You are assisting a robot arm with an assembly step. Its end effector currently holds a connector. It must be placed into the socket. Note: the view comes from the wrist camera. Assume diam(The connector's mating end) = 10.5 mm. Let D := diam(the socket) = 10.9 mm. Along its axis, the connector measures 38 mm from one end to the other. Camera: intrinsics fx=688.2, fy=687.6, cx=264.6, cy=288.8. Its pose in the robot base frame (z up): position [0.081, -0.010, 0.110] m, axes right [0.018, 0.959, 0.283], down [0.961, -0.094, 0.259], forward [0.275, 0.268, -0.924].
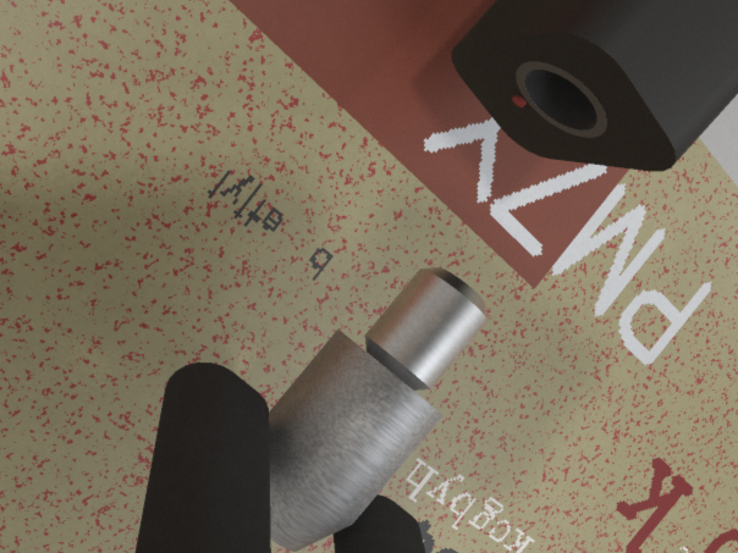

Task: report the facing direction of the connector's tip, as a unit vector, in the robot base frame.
[-0.73, 0.68, -0.01]

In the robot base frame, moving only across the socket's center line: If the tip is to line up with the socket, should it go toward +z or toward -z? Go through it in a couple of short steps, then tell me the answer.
Move to the right ≈ -6.3 mm, along [0.60, 0.60, 0.53]
Move further from the camera ≈ 1.4 mm, along [0.38, 0.38, -0.85]
z: -6.3 × 0.53 + 1.4 × -0.85 = -4.5 mm
Answer: -z

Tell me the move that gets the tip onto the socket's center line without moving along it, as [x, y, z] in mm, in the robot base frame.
[-3.2, -3.2, -4.5]

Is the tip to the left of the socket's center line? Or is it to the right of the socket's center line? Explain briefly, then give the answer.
Tip at (460, 285), socket at (560, 100)
Gap along the axis ≈ 26.7 mm
Pushed straight in, it lands at (603, 126)
Its miss has a component of 50.2 px to the right
Scale that way ≈ 8.02 px/mm
Offset = 50.2 / 8.02 = 6.3 mm
Answer: right

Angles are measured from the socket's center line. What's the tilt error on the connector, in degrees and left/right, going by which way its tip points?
2° left

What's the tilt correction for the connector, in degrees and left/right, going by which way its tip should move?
2° right

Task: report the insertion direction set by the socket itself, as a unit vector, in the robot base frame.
[-0.71, 0.71, 0.00]

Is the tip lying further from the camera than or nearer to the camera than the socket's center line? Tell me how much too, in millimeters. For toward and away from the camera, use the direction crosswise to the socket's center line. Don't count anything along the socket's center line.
1.4 mm nearer

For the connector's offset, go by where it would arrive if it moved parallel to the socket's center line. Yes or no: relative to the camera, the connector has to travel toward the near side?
No
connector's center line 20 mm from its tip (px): (358, 408)
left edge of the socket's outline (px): (526, 74)
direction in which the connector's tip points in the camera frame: [0.64, -0.77, -0.01]
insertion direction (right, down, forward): [0.67, -0.75, 0.00]
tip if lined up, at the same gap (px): (421, 255)
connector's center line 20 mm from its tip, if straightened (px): (354, 404)
